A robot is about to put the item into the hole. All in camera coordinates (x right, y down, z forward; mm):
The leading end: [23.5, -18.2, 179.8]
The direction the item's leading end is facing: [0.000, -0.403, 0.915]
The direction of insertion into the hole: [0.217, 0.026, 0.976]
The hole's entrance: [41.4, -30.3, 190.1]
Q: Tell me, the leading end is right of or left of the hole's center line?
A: Left
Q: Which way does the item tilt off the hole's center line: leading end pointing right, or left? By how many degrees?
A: 11° left
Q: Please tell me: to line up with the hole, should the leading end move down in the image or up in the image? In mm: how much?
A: 12.4 mm up
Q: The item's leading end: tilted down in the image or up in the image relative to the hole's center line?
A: Up
